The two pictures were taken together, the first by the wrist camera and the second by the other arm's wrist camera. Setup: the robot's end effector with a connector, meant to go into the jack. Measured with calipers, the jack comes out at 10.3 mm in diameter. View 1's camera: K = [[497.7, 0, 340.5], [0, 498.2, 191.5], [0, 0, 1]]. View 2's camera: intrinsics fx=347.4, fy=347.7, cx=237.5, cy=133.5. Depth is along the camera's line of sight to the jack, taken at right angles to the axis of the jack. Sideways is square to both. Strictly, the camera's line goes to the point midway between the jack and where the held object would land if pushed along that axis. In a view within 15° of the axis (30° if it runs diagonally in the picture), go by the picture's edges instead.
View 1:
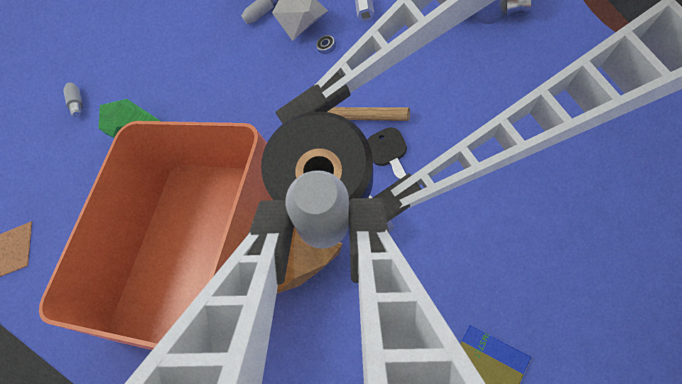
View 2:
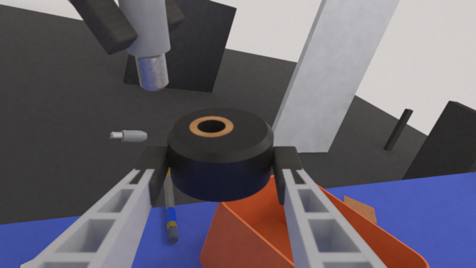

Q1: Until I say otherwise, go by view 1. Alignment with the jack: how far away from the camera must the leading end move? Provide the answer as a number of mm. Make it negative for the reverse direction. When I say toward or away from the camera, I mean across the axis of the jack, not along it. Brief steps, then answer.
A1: View 1: leading end at (324, 232), jack at (318, 170)
View 2: leading end at (155, 87), jack at (211, 126)
Let g be the gap along the axis, d the offset away from view 1's camera, and s the offset to the right in view 1
s ≈ -6.5 mm
In view 1 it looks -17.6 mm out along the axis: 0.32 g + 0.94 d + 0.06 s = -17.6
In view 2 it looks 14.7 mm out along the axis: 0.88 g - 0.1 d - 0.46 s = 14.7
Solving: g = 10.8 mm, d = -22.0 mm
Answer: 22.0
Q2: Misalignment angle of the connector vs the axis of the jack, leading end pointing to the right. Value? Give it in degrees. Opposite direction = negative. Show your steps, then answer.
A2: Leading end at (324, 232)
30 mm back along its center line: (318, 208)
If it were straight, that would be at (310, 209)
The difference has a component of 7.7 px to the right
At about 4.2 px/mm, that's 7.7 / 4.2 = 1.8 mm
Its rear end leans asin(1.8 / 30) = 3° that way, so its leading end points to the left
Answer: -3
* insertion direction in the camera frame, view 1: [0.08, 0.26, 0.96]
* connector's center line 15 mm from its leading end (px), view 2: (148, 46)
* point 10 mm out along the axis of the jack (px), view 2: (210, 100)
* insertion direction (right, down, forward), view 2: [-0.01, 0.87, 0.49]
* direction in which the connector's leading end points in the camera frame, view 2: [0.01, 0.84, 0.54]
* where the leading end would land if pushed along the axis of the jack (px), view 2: (157, 113)
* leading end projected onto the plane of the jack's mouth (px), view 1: (328, 238)
